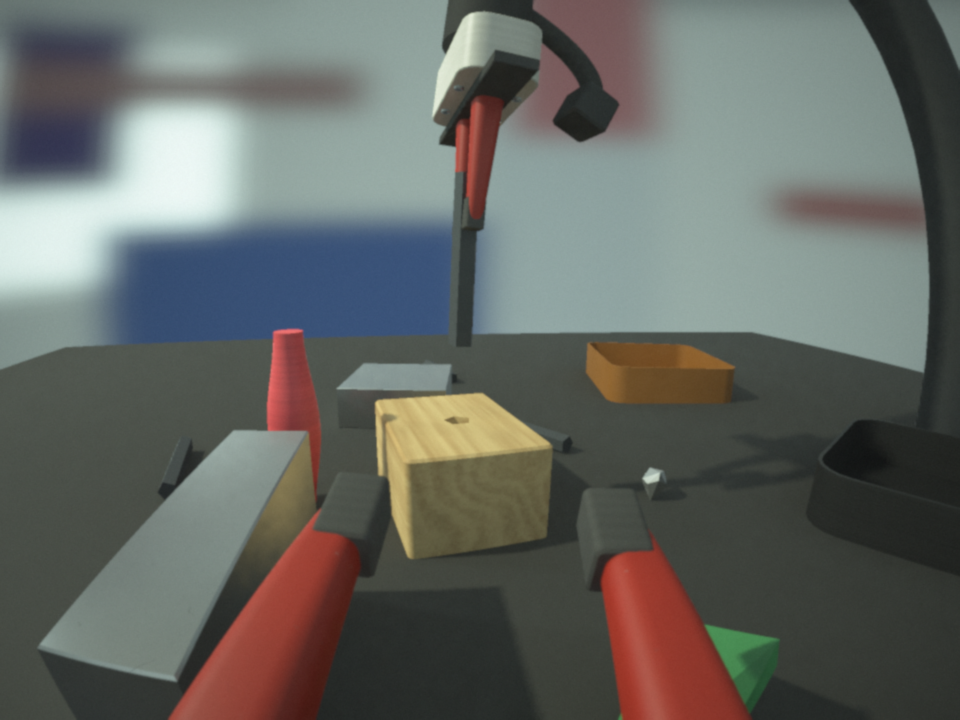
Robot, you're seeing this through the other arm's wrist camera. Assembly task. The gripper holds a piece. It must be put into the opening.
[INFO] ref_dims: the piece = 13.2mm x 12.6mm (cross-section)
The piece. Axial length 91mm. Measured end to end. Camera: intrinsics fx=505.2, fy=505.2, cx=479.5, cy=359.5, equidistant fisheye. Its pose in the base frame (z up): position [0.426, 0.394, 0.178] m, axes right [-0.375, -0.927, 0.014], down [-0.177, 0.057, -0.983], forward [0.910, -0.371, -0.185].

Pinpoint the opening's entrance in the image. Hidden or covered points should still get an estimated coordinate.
[457, 420]

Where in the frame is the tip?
[461, 344]

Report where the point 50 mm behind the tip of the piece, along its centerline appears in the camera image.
[464, 250]

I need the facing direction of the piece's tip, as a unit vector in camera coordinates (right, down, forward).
[-0.05, 0.96, 0.28]

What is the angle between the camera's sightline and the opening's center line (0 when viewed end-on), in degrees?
72°

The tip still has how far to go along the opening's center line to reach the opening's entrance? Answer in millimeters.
42.3 mm

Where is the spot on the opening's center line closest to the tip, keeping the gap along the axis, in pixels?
[458, 344]

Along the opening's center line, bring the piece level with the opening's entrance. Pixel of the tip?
[460, 419]

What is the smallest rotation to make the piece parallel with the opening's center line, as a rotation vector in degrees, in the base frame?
[0, 6, 0]

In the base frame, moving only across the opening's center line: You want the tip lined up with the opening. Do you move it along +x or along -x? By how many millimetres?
-x, 0.2 mm

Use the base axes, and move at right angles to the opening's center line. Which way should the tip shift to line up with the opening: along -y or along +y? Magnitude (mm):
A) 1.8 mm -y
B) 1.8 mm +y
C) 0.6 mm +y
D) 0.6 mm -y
B

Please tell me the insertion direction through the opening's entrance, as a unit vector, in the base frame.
[0.00, 0.00, -1.00]

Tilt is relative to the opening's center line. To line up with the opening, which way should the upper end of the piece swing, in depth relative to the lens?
Away from the lens

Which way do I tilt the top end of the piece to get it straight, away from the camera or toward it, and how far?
Away from the camera, 6 degrees

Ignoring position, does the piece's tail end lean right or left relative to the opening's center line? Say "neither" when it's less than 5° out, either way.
neither
